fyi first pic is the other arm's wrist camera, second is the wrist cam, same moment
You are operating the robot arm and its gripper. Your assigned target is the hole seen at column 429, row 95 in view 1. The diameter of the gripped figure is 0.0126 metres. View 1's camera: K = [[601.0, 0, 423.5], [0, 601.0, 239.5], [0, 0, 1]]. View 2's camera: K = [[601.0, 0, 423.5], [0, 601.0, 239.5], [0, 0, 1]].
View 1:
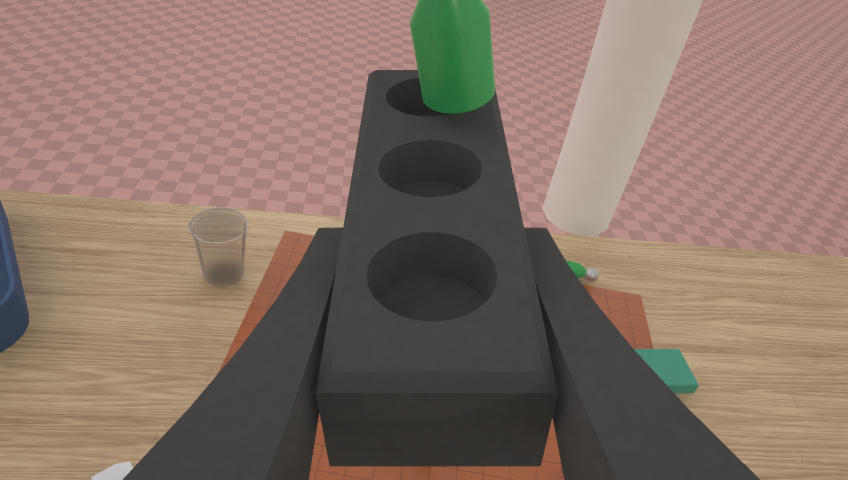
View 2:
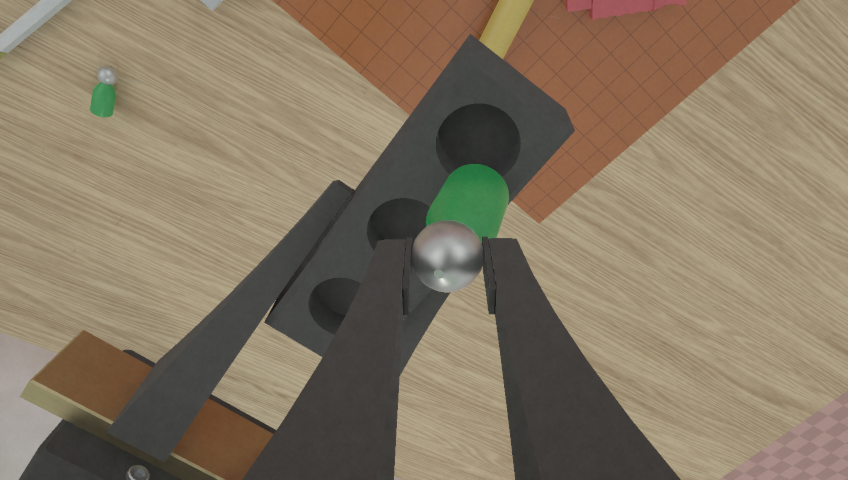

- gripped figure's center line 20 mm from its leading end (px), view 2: (454, 241)
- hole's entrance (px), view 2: (477, 145)
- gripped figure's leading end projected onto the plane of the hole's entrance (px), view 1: (458, 113)
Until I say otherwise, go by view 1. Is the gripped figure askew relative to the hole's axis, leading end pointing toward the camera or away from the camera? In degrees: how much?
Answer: 6 degrees away
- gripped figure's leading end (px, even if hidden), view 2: (476, 194)
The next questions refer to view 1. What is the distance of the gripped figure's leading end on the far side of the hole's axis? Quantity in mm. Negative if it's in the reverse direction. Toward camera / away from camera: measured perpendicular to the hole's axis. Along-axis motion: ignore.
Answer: -7
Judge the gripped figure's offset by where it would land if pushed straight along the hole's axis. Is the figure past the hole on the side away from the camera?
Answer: No
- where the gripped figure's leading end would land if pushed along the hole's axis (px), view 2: (476, 186)
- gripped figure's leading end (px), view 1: (458, 94)
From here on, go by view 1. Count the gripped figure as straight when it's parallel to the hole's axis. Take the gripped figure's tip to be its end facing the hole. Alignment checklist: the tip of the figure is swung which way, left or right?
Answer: right
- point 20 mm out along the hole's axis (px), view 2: (477, 187)
